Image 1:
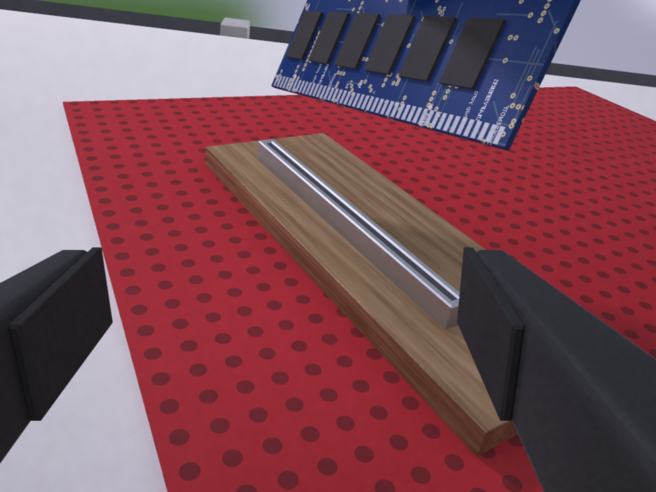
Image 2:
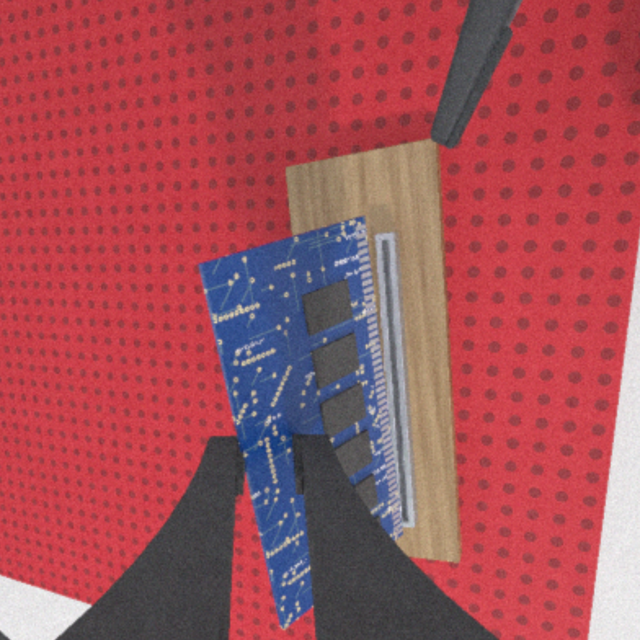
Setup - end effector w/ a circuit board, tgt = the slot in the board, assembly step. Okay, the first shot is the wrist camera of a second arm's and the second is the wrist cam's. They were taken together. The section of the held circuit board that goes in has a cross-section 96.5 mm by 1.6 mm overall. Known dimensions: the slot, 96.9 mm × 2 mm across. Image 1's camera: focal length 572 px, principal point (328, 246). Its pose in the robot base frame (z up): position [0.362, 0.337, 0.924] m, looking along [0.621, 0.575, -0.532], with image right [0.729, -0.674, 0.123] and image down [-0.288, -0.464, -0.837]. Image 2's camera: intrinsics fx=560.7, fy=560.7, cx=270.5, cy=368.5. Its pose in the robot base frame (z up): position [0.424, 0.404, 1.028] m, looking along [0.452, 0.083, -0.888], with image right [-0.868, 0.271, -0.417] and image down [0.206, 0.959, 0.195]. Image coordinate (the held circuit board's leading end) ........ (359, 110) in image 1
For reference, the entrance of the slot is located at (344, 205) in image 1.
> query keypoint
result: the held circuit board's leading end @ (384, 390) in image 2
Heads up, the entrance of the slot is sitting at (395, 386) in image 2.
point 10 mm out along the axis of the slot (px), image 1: (348, 174)
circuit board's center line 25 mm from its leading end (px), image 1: (400, 17)
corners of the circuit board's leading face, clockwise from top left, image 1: (274, 87), (494, 145), (498, 148), (278, 89)
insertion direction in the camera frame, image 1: [-0.12, 0.84, 0.53]
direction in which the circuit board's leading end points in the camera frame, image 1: [-0.41, 0.91, 0.12]
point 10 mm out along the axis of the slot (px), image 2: (388, 393)
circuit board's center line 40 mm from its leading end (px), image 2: (276, 452)
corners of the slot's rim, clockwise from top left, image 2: (381, 246), (387, 245), (407, 516), (401, 515)
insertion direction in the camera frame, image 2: [0.42, -0.19, 0.89]
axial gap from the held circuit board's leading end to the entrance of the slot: 31.5 mm
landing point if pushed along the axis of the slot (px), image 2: (406, 368)
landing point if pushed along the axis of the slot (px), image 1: (343, 217)

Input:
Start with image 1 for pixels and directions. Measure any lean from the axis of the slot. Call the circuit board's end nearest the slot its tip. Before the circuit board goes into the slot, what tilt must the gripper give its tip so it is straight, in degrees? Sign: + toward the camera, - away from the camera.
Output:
-25.6°

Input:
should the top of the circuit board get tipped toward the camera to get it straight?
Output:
yes

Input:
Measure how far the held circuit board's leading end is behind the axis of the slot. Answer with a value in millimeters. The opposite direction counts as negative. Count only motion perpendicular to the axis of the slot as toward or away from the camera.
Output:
-7.3

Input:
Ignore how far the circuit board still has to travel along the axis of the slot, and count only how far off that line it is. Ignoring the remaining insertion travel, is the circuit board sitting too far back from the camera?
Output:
No.

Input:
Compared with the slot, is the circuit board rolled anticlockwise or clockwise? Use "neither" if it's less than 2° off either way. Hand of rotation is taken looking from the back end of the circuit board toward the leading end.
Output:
clockwise

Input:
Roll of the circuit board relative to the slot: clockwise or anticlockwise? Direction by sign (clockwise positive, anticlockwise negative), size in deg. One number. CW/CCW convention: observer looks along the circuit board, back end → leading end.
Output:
3.2

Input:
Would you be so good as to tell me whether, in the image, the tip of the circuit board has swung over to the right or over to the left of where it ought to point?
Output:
It has swung 15.2° over to the left.

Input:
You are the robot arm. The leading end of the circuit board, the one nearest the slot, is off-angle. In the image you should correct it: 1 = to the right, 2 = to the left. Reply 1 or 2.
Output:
1

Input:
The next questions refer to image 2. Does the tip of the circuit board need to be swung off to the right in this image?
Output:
No.

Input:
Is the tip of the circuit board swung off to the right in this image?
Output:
Yes.
